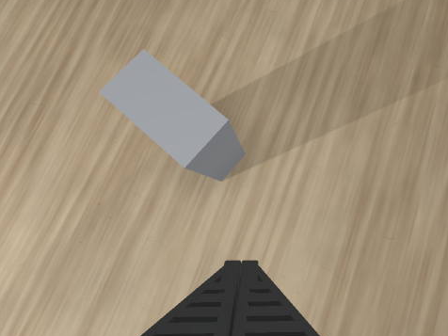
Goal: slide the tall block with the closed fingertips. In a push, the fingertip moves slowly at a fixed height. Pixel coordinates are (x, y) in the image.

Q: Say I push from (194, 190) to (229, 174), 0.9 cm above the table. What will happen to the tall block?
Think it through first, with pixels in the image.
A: In the image, it goes mostly right.
The center of mass is at (192, 131). Projected to the push's height, it's at (206, 144).
The push's line passes below the center of mass.
Pushing right, below the center of mass, turns it counterclockwise.
Answer: It slides, and turns counterclockwise by about 20° (seen from above).
